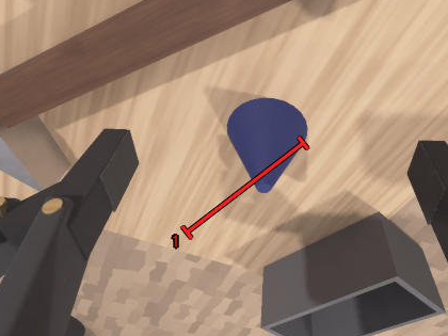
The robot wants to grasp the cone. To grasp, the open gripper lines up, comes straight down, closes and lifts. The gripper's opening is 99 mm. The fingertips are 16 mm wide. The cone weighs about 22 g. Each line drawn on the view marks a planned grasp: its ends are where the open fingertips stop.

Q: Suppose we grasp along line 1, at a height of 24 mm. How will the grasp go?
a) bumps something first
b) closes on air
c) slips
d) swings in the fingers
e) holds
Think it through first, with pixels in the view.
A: Open fingertips: (186, 232) and (303, 143)
Way in: clear.
The fingers overlap it by 16 mm from their tips.
Width at the pads: 21 mm
Once gripped, the pads press on it about 25° from head-on.
Weight: about 22 g
Center of mass: (266, 145), 3 mm horizontally from the middle of where it's gripped
The pads can hold that.
Answer: e
